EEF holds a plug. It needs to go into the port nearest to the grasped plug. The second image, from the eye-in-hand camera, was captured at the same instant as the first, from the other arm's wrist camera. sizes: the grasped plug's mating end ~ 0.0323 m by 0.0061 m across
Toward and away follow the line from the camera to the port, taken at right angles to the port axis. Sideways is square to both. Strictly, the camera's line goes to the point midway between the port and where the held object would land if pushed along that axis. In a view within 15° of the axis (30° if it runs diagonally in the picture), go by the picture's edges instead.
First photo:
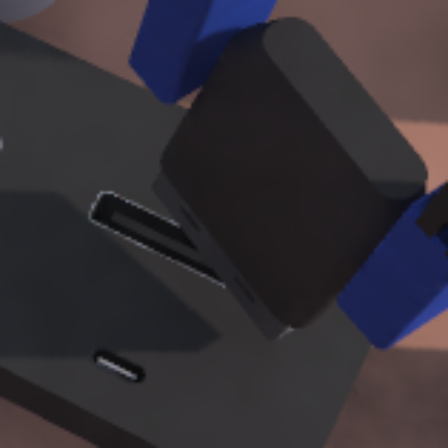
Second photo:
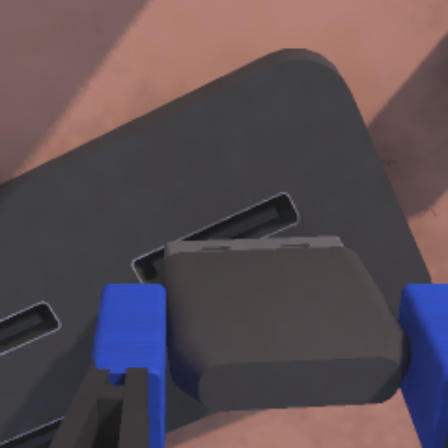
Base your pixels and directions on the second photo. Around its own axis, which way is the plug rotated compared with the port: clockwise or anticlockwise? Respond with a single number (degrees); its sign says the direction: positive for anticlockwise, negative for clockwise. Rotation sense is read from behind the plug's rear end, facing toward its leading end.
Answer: -27

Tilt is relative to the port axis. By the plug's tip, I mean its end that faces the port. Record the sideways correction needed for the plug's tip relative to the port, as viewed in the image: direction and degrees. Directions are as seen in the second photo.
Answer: Right, 6°

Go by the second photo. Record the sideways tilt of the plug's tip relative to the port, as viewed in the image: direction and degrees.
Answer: Left, 6°

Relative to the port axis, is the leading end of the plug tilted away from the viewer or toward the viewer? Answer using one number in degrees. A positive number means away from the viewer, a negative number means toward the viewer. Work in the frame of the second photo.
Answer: -1
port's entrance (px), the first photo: (183, 246)
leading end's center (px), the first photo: (223, 255)
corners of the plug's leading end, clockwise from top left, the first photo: (148, 186), (177, 169), (299, 325), (269, 344)
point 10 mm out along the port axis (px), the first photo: (200, 213)
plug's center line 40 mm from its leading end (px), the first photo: (331, 121)
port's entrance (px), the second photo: (214, 241)
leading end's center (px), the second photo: (252, 253)
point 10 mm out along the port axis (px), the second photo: (215, 263)
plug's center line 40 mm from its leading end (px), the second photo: (295, 370)
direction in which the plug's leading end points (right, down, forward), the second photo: [-0.08, -0.43, 0.90]
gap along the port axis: 0.0063 m
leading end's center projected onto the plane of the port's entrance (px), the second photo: (250, 239)
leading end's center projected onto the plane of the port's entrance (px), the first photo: (211, 275)

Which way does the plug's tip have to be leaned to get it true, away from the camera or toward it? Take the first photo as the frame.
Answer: Toward

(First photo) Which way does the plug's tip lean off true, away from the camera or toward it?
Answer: Away

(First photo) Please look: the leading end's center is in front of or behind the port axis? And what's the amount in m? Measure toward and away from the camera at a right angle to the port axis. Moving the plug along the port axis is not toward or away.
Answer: in front, 0.0026 m

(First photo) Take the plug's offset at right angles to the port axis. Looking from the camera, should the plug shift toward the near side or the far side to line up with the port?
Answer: Far side
